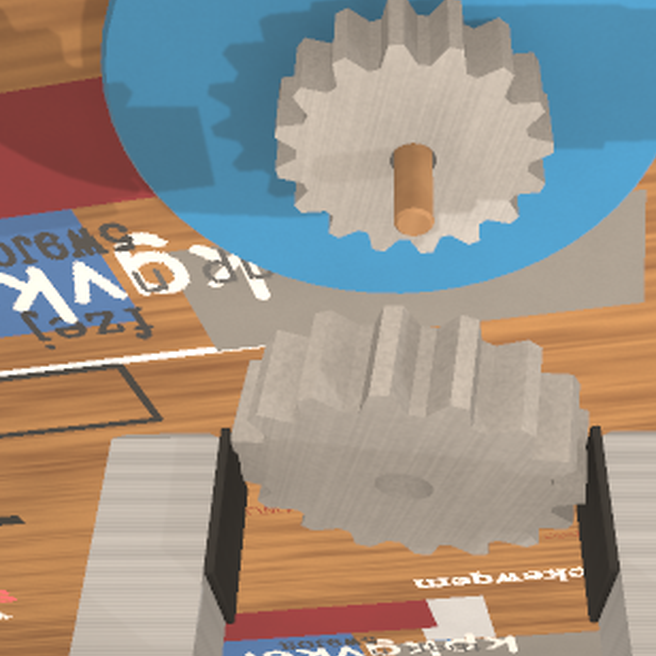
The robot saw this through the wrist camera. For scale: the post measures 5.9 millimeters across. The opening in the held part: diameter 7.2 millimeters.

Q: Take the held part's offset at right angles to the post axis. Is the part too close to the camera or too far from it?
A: Too close
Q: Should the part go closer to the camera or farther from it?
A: Farther
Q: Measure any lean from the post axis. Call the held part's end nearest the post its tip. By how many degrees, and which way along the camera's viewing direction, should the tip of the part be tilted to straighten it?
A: 3° away from the camera
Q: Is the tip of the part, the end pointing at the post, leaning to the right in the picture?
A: Yes
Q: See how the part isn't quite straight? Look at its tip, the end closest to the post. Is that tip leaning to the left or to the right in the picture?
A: Right
